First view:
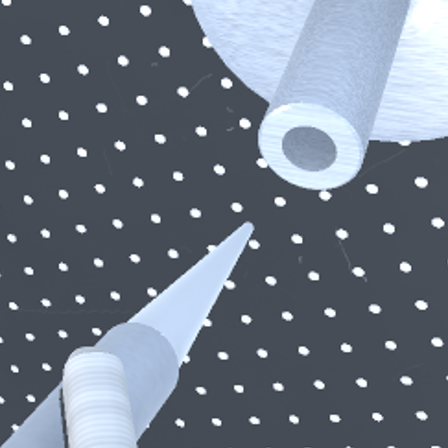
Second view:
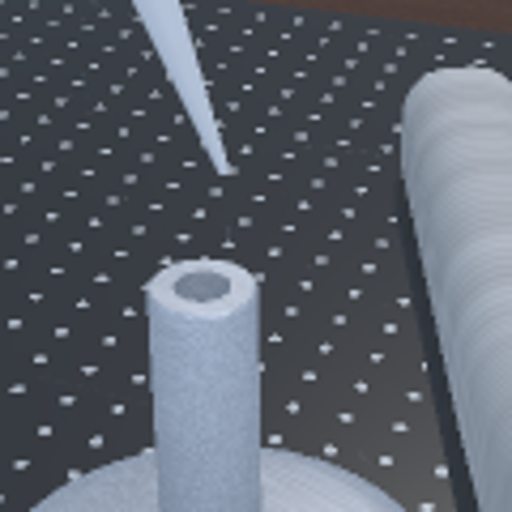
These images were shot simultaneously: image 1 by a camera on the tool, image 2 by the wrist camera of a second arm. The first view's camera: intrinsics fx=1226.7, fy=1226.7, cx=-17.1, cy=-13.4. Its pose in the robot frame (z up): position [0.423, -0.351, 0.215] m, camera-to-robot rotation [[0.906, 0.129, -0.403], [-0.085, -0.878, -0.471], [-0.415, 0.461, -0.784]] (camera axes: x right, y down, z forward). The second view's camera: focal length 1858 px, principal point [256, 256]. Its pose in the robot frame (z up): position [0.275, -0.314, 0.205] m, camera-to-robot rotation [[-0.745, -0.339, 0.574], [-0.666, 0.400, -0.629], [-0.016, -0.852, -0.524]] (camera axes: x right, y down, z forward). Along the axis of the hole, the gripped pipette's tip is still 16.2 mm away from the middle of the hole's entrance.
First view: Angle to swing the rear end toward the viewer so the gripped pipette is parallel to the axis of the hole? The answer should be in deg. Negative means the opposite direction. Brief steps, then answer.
Tip at [248, 227]
30 mm back along its center line: [173, 319]
If it were straight, that would be at [170, 423]
The difference has a component of 78.2 px toward the viewer
At about 7.35 px/mm, that's 78.2 / 7.35 = 10.6 mm
Its rear end leans asin(10.6 / 30) = 21° that way, so its tip points away from the viewer
Final answer: -21
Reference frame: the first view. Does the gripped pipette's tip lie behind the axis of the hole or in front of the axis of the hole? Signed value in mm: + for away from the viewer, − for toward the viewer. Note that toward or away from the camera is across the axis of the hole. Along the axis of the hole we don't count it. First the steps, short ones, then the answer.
The first view: tip at [248, 227], hole at [309, 148]
The second view: tip at [224, 171], hole at [202, 286]
Let g be the gap along the axis, d the offset away from the first view's camera, and s the offset to the right in the first view
s ≈ -3.2 mm
In the first view it looks 10.8 mm out along the axis: 0.6 g + 0.8 d + 0.01 s = 10.8
In the second view it looks 2.9 mm across the axis (right is positive): 0.86 d - 0.52 s = 2.9
Solving: g = 16.1 mm, d = 1.4 mm
Final answer: 1.4
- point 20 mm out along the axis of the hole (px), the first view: [271, 251]
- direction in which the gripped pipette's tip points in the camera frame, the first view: [0.42, -0.10, 0.90]
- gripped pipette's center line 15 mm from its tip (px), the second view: [185, 73]
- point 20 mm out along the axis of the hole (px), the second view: [196, 132]
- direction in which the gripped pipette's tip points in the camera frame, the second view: [0.25, 0.64, 0.72]
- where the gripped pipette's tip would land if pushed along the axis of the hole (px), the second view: [227, 295]
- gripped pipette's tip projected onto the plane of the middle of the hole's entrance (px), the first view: [280, 147]
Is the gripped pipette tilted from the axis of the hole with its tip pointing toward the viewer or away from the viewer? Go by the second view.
away
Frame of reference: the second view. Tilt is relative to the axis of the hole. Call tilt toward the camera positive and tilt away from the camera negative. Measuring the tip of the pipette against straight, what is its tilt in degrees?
-16°
